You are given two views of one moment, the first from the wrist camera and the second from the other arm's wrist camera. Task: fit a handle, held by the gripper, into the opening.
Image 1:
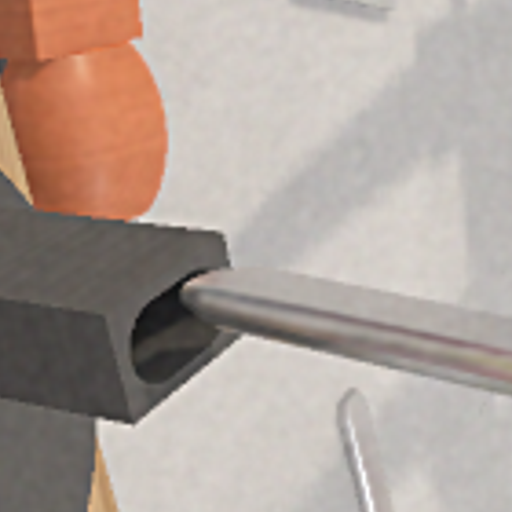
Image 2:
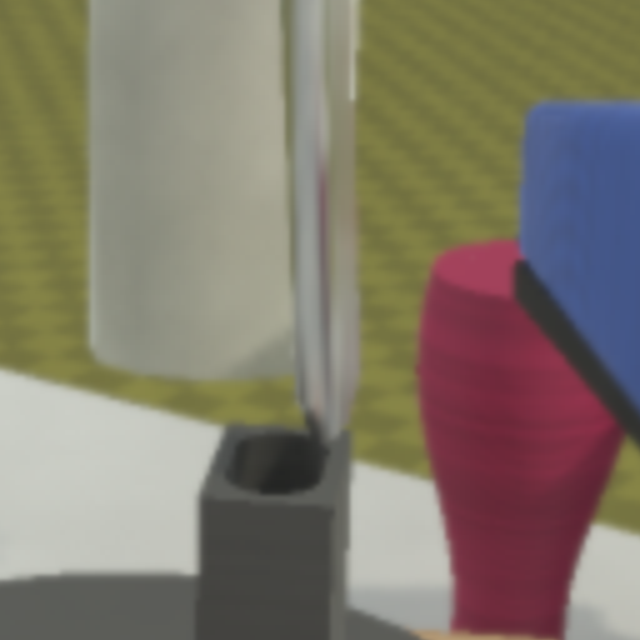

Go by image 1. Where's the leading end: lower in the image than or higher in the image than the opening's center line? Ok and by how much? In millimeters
4 mm higher
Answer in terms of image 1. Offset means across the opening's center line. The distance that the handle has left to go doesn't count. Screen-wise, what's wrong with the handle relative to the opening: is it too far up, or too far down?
It's too far up on the screen.
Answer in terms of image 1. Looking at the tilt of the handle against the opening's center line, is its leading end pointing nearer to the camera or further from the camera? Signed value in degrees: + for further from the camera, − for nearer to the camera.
-1
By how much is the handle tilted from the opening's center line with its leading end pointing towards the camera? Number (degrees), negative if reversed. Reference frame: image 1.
1
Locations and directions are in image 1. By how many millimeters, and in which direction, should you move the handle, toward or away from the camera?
2 mm away from the camera
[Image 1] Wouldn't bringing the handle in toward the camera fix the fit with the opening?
No
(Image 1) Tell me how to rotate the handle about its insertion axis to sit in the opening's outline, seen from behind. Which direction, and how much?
Counterclockwise, 10 degrees
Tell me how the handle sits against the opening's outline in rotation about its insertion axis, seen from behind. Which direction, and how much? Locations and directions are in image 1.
Clockwise, 10 degrees
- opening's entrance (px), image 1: x=180, y=325
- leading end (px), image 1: x=201, y=287
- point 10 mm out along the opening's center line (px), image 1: x=270, y=339
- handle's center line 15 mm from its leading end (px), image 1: x=345, y=319
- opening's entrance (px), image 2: x=277, y=462
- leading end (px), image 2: x=329, y=427
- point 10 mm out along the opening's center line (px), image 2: x=280, y=349
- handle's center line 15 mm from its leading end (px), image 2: x=324, y=251
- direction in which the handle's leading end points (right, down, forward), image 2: [0.07, 0.93, 0.36]
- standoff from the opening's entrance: 3 mm
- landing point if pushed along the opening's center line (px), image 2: x=328, y=466
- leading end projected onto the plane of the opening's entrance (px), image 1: x=170, y=283
